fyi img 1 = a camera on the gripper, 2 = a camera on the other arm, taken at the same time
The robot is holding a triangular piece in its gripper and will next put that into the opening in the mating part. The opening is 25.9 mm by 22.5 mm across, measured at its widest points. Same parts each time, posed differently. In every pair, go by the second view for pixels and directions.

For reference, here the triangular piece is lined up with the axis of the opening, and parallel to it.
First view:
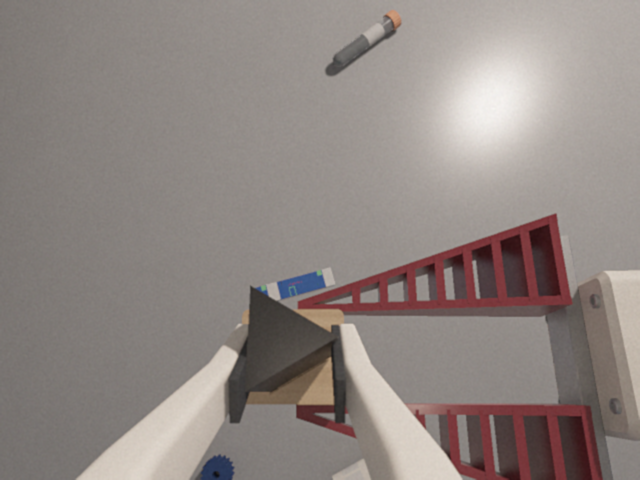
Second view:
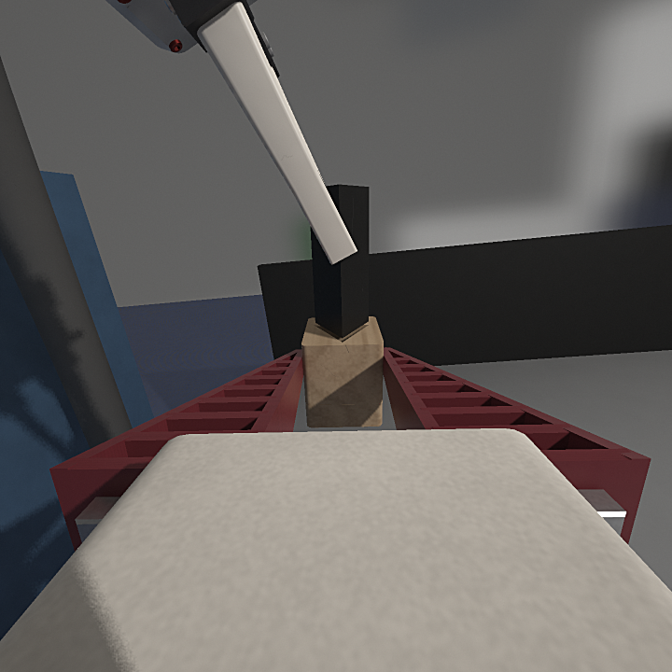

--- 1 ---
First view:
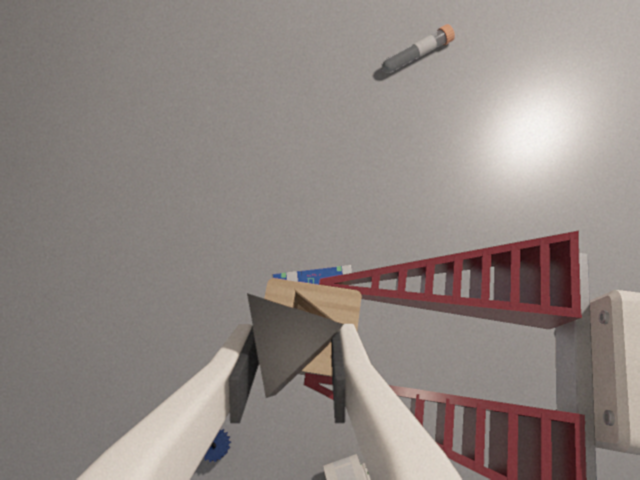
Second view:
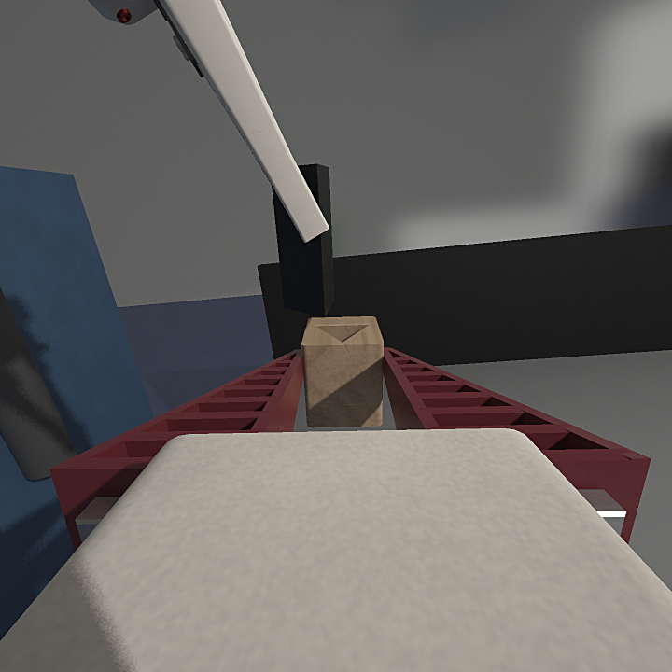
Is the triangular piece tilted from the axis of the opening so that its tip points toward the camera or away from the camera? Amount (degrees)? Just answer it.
3° away

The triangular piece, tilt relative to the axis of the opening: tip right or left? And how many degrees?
0°

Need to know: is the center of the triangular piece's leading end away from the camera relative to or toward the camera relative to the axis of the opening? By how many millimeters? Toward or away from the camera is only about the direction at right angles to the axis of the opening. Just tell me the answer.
5.4 mm away

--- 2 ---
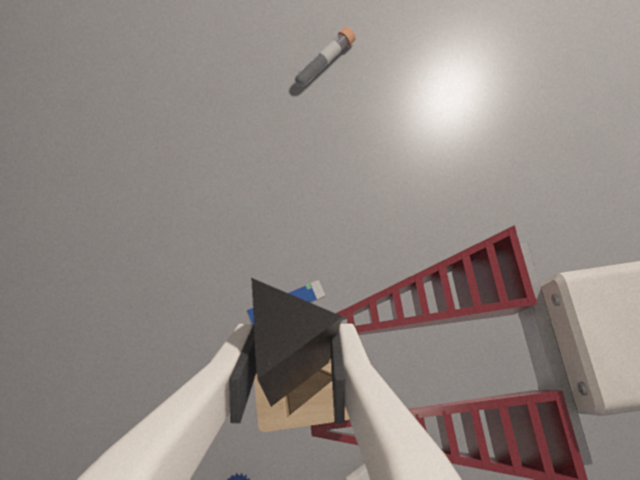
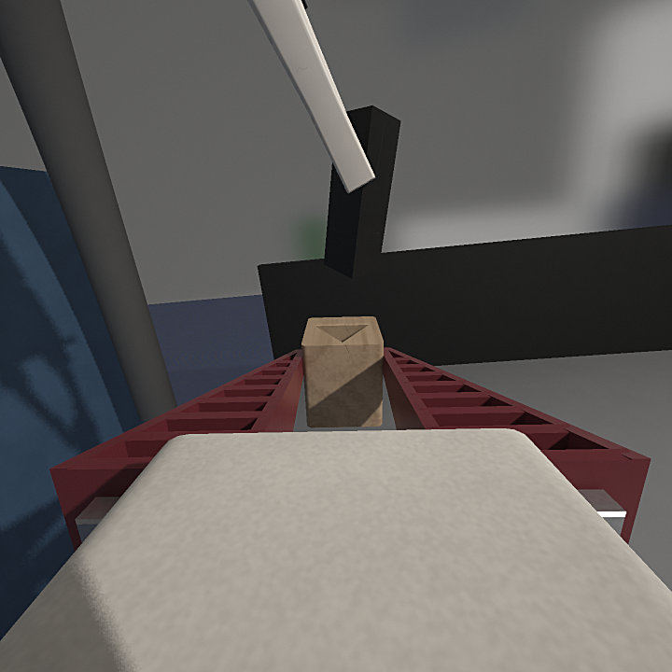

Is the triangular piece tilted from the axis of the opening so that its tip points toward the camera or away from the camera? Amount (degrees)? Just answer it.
3° away

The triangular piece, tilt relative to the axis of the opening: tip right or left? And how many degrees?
7° left

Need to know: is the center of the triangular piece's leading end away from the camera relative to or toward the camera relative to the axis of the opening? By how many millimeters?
3.1 mm away

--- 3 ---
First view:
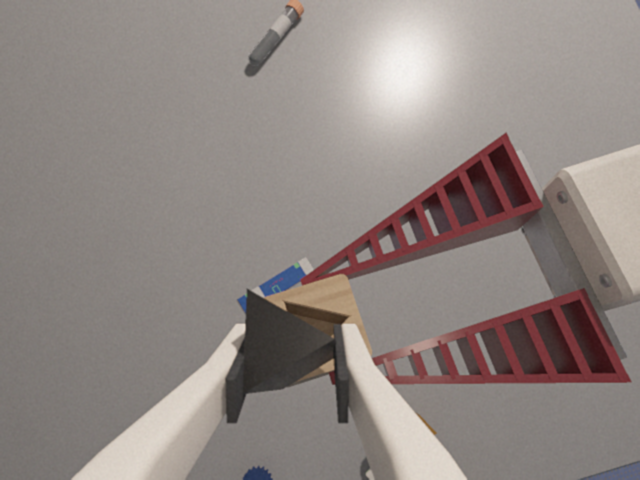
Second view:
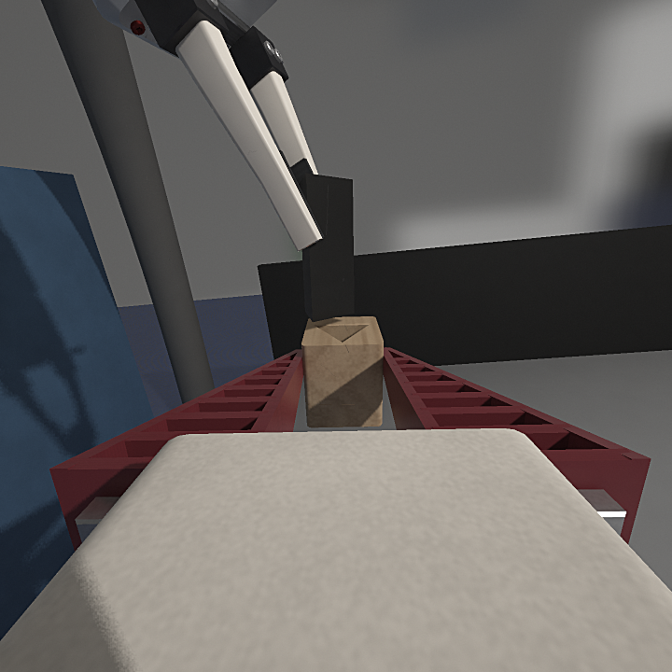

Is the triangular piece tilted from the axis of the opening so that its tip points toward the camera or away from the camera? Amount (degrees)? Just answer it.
5° toward

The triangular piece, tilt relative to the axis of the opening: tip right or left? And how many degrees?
0°

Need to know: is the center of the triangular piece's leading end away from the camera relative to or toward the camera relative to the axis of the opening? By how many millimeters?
5.9 mm away

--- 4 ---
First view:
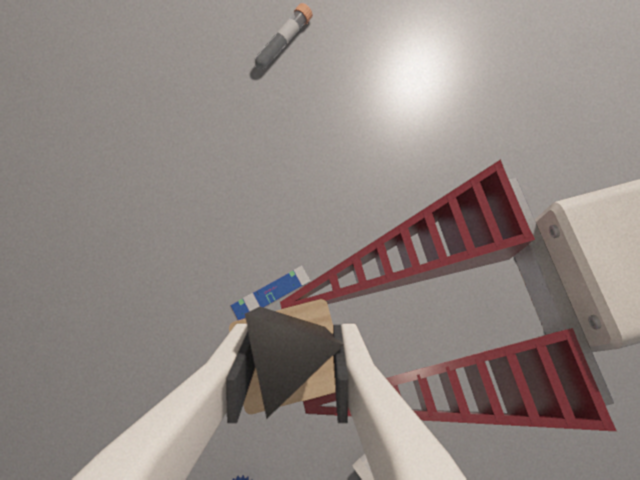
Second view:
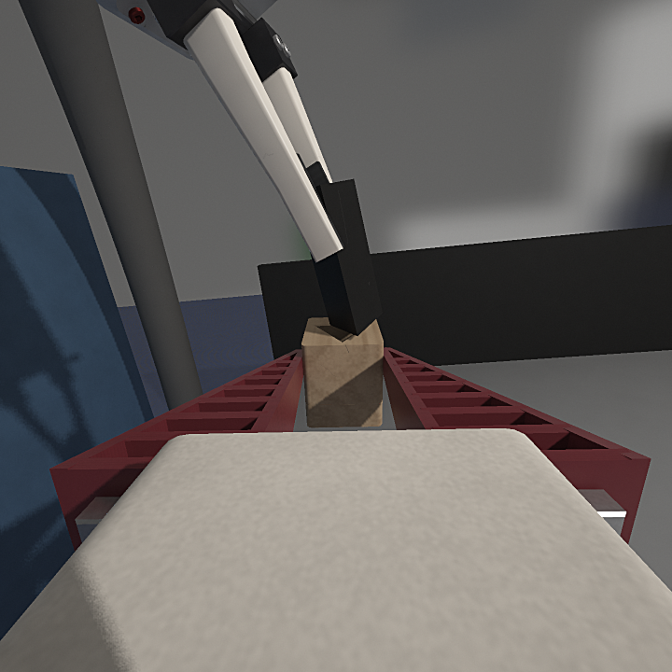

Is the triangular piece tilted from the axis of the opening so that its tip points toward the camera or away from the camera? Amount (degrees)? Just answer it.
1° away

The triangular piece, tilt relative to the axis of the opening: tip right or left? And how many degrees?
13° right

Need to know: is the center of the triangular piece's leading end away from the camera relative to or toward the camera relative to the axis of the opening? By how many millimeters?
1.2 mm toward
